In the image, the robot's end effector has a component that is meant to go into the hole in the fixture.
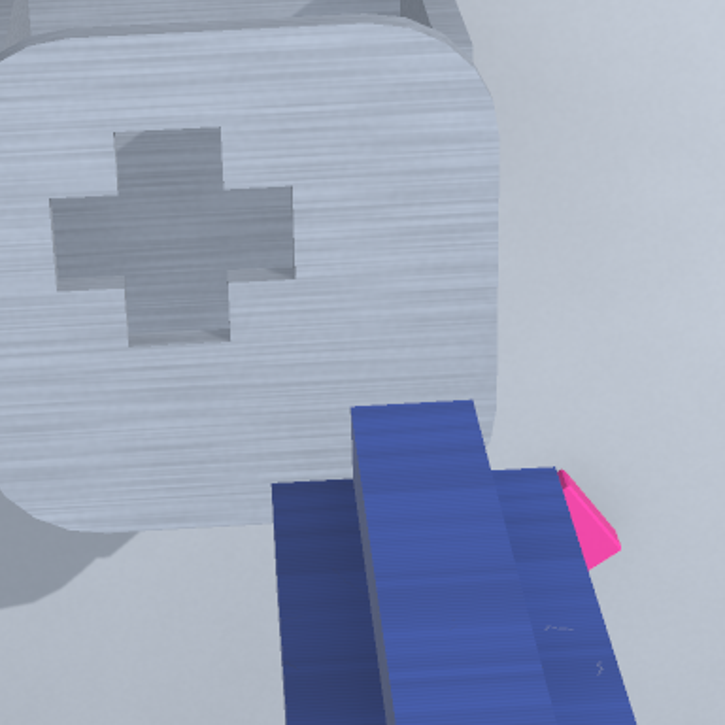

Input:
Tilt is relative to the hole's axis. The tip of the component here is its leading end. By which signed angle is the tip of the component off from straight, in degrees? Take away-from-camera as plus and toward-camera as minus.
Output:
+2°

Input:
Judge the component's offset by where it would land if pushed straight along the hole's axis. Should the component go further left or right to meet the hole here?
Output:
left

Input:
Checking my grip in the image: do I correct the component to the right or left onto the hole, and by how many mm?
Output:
Left, 16.9 mm

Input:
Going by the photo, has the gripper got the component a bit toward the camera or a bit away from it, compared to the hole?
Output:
A bit away from the camera, 8.6 mm.

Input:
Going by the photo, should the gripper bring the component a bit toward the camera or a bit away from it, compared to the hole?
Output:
A bit toward the camera, 8.6 mm.
